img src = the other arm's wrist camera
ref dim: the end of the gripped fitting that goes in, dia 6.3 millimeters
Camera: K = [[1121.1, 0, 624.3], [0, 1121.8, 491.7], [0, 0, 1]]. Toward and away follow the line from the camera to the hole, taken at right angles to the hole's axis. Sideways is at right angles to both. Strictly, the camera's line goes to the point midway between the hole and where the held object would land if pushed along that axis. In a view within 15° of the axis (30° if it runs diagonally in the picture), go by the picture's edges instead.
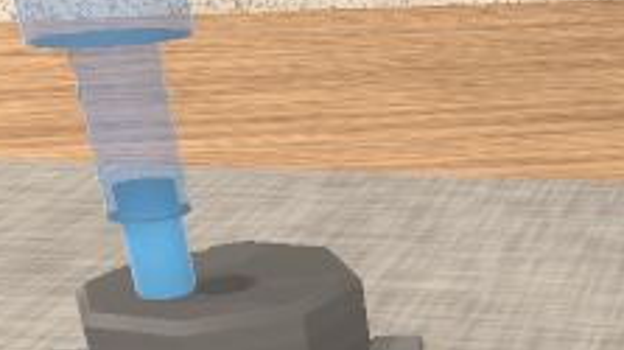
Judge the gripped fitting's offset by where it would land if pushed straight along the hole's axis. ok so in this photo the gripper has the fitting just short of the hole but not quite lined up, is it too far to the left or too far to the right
too far to the left
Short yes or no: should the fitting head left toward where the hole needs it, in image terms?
No
